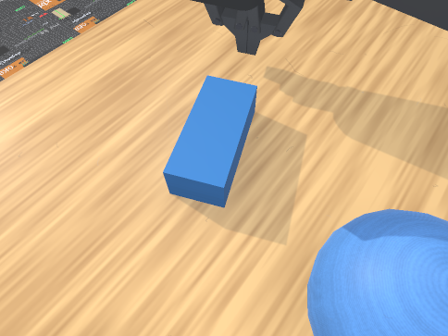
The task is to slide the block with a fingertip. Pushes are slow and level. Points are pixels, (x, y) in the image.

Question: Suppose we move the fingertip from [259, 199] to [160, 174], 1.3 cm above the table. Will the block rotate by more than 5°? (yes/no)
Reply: yes

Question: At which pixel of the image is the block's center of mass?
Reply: [215, 137]

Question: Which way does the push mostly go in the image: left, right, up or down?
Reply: left
